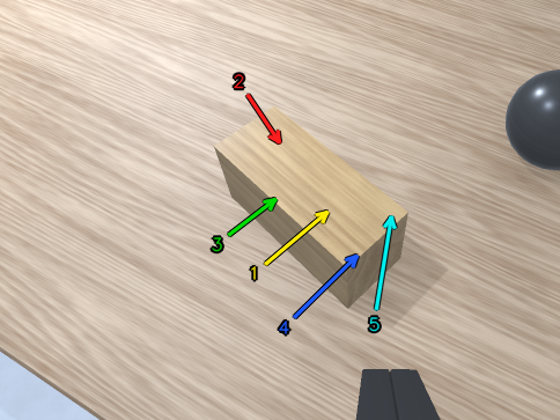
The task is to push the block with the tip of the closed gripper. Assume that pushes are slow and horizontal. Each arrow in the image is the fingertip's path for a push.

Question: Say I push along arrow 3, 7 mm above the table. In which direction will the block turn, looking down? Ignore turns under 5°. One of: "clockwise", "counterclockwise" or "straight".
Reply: clockwise
